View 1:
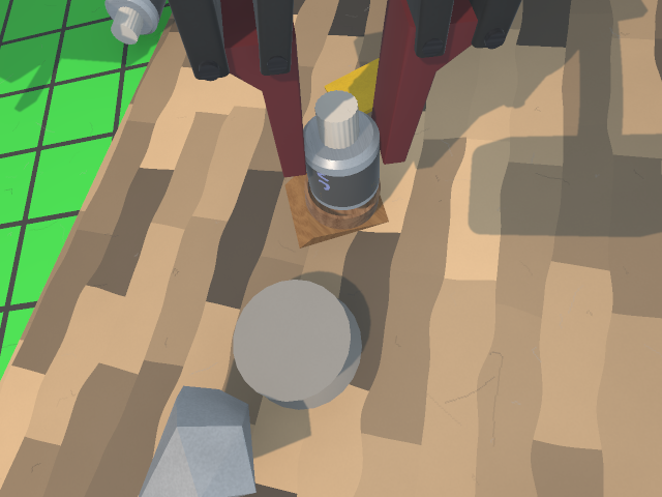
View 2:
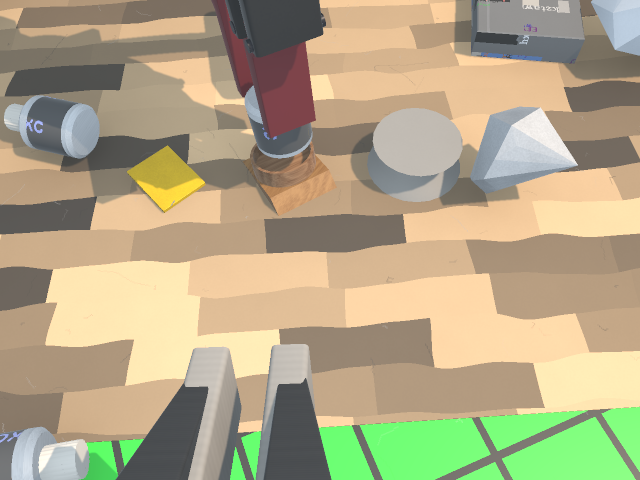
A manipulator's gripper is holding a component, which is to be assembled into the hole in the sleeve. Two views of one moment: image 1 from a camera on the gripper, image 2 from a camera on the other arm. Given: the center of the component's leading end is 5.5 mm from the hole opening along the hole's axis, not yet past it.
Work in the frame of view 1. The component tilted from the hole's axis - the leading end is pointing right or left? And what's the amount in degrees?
right, 6°
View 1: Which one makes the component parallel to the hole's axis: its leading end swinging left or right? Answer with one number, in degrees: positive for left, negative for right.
6
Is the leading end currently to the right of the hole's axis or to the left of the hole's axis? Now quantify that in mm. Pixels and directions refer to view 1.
right, 0.8 mm
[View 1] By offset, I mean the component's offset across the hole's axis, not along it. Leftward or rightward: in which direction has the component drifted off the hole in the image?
Rightward
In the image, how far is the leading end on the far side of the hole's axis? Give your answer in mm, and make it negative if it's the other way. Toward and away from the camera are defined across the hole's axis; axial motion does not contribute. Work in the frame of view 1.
-2.8
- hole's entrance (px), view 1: (342, 185)
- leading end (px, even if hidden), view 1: (344, 183)
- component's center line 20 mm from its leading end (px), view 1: (341, 149)
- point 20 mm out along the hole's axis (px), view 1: (344, 154)
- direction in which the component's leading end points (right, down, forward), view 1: [0.09, 0.45, 0.89]
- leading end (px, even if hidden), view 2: (285, 140)
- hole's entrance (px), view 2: (281, 151)
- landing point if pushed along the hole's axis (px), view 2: (287, 149)
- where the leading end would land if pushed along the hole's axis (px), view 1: (344, 191)
